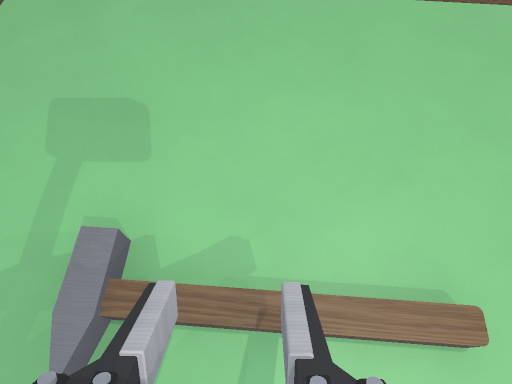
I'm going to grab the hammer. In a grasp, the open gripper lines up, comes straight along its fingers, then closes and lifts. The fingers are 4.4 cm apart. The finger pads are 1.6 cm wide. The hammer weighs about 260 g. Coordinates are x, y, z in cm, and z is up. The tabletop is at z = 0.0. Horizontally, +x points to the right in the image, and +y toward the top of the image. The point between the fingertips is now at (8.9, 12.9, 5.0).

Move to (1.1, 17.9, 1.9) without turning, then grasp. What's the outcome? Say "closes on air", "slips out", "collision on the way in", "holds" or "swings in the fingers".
holds

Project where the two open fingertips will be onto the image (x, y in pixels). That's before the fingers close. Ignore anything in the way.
(62, 219) and (139, 220)
